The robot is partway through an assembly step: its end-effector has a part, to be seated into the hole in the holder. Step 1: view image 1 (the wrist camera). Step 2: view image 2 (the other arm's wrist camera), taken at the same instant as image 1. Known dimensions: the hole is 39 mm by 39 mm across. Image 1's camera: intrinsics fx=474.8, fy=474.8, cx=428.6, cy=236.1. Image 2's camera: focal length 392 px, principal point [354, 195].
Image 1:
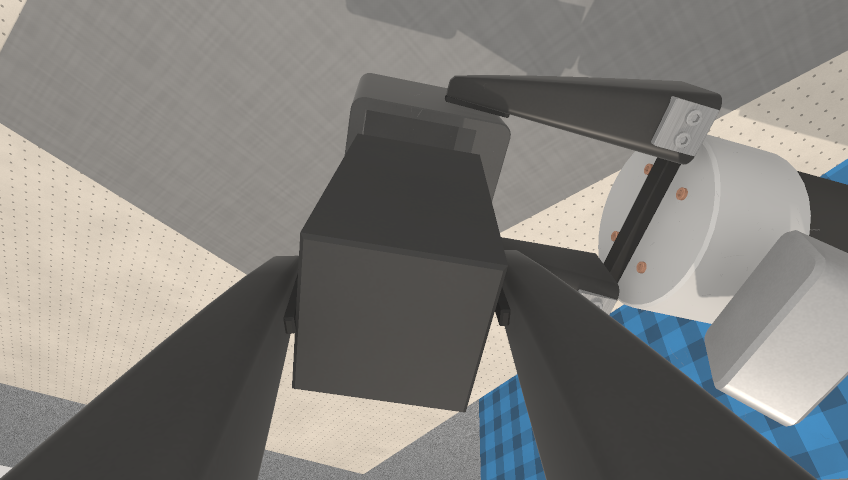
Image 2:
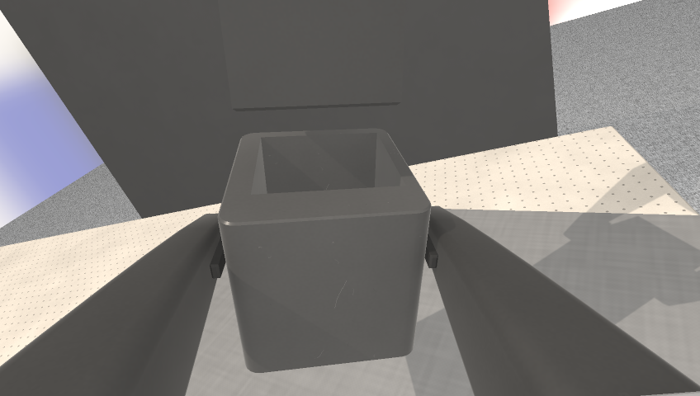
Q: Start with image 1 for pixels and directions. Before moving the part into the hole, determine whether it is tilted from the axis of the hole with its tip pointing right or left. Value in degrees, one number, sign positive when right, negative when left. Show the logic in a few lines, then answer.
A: Tip at [409, 199]
50 mm back along its center line: [398, 281]
If it were straight, that would be at [417, 283]
The difference has a component of 18.5 px left
At about 4.23 px/mm, that's 18.5 / 4.23 = 4.4 mm
Its rear end leans asin(4.4 / 50) = 5° that way, so its tip points right
Answer: +5
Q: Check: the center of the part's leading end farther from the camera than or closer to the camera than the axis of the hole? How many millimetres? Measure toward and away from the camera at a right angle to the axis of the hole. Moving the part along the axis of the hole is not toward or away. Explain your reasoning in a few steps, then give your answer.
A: Image 1: tip at [409, 199], hole at [411, 172]
Image 2: tip at [313, 94], hole at [324, 158]
Let g be the gap along the axis, d the offset away from image 1's camera, and s the offset to the right in image 1
s ≈ -1.5 mm
In image 1 it looks 8.6 mm out along the axis: 0.35 g + 0.94 d + 0.01 s = 8.6
In image 2 it looks 17.4 mm out along the axis: 0.91 g - 0.14 d - 0.38 s = 17.4
Solving: g = 18.8 mm, d = 2.2 mm
Answer: farther, 2.2 mm
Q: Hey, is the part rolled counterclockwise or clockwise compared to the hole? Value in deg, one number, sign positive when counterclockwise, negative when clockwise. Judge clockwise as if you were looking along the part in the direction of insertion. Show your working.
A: Across its tip, its midline runs from [354, 190] to [464, 208]
Matched to the hole, that would run from [354, 188] to [464, 210]
So it's rolled about 2° counterclockwise
Answer: +2
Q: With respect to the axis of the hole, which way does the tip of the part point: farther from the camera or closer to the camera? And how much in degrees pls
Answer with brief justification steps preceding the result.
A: If it were straight, the part would be seen about 24° from end-on
It's seen about 23° from end-on
Its rear end leans 24 - 23 = 1° closer to the camera, so its tip points farther from the camera
Answer: farther, 1°
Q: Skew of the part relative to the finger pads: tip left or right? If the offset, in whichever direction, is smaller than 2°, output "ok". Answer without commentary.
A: right
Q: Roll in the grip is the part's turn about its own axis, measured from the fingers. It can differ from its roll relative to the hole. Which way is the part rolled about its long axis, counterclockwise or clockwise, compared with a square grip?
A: clockwise
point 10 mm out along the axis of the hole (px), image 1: [412, 183]
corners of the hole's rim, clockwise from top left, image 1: [365, 109], [476, 130], [451, 228], [351, 212]
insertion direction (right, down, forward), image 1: [-0.07, -0.47, 0.88]
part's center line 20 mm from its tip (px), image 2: [309, 13]
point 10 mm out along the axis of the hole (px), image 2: [323, 125]
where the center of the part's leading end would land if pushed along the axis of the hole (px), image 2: [315, 157]
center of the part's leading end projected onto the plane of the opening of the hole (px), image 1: [408, 179]
